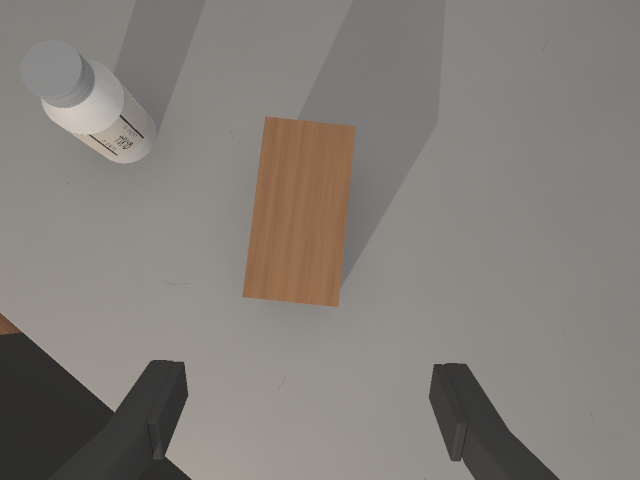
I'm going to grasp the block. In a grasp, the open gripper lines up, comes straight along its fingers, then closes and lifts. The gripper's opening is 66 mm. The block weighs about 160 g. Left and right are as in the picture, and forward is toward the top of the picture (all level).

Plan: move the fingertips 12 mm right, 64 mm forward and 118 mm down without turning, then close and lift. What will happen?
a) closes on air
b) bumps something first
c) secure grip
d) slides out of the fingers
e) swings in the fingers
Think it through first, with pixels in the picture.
Open fingertips: (273, 223) and (388, 225)
Their height above the table: 25 mm
Way in: a finger hits the block at (245, 274).
Answer: b
